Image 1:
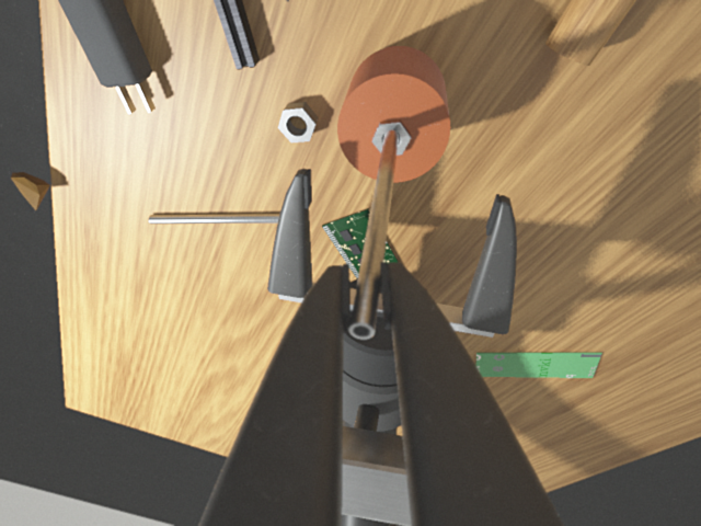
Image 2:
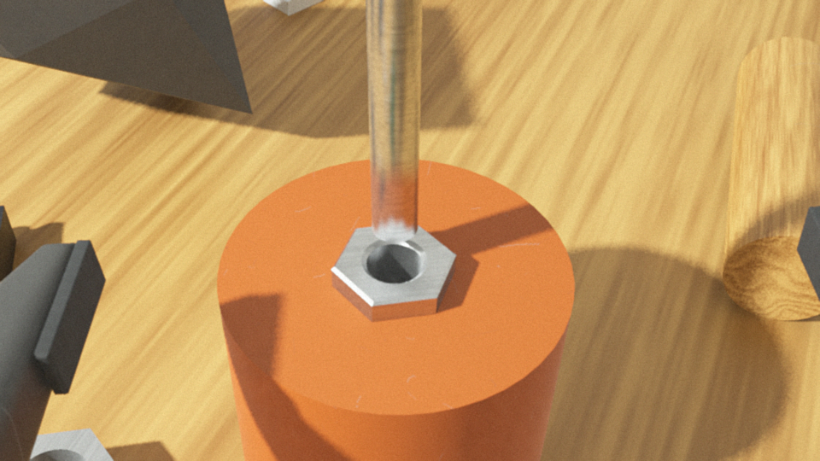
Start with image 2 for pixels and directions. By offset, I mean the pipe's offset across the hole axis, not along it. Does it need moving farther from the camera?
No.
